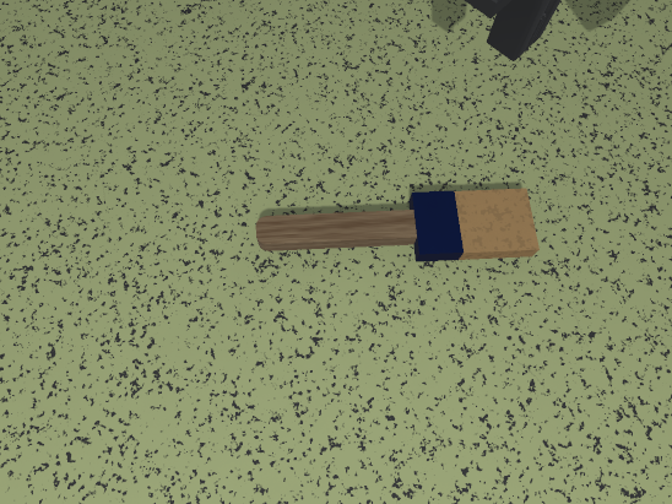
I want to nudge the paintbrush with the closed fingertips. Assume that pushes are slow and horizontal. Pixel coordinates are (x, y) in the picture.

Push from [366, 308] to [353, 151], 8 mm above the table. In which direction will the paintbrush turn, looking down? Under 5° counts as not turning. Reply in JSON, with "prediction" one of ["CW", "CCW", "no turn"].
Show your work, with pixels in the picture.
In the picture, it goes mostly up.
The center of mass is at [416, 227].
The push's line passes left of the center of mass.
Pushing up, left of the center of mass, turns it clockwise.
Answer: {"prediction": "CW"}
